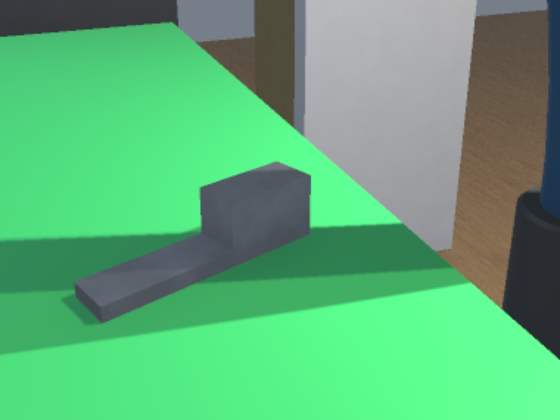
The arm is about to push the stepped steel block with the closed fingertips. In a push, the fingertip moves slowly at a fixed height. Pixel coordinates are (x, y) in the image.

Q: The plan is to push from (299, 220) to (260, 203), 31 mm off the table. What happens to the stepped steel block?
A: It slides, and turns counterclockwise by about 15° (seen from above).

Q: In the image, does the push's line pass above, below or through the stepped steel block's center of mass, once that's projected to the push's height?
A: Above it

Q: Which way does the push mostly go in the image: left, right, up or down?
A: left
